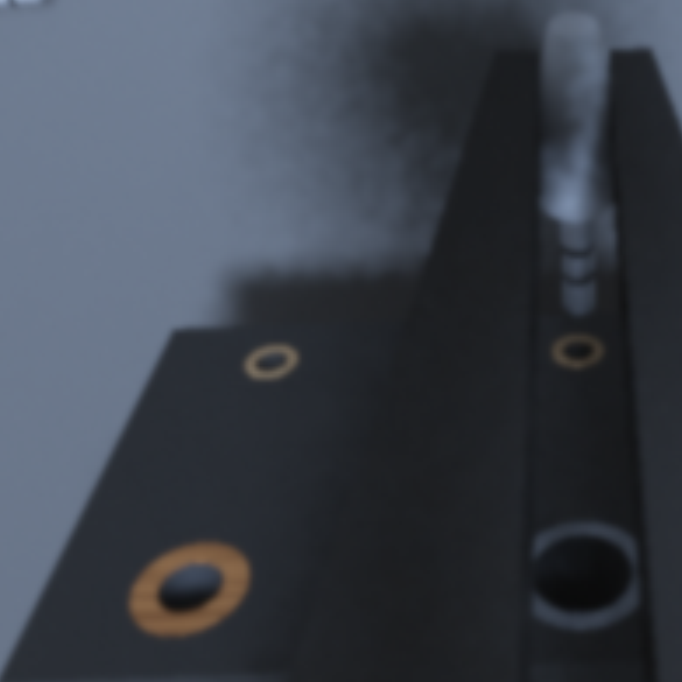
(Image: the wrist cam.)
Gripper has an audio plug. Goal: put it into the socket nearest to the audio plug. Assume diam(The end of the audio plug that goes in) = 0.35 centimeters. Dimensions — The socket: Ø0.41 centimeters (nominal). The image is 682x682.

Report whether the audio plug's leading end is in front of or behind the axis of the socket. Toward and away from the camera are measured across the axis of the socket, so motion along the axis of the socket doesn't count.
in front

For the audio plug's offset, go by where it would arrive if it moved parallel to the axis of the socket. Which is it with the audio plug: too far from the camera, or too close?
Too close to the camera, 10.0 mm.

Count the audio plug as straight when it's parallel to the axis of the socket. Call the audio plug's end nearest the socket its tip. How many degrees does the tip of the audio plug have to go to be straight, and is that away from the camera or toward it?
7°, toward the camera

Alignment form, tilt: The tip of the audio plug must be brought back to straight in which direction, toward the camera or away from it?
The tip must be brought back 7° toward the camera.

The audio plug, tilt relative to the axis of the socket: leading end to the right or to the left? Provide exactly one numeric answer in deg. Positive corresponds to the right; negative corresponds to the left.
0

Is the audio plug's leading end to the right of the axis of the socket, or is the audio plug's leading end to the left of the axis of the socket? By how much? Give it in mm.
right, 0.3 mm

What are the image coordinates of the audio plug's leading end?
(579, 307)

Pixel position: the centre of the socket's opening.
(577, 350)

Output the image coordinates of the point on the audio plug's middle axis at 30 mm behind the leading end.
(573, 67)

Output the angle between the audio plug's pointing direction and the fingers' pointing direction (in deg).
90°

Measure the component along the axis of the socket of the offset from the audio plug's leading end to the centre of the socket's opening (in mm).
11.8 mm

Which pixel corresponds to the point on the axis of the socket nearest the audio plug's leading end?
(574, 259)

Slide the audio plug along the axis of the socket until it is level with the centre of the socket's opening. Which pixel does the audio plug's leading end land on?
(582, 404)
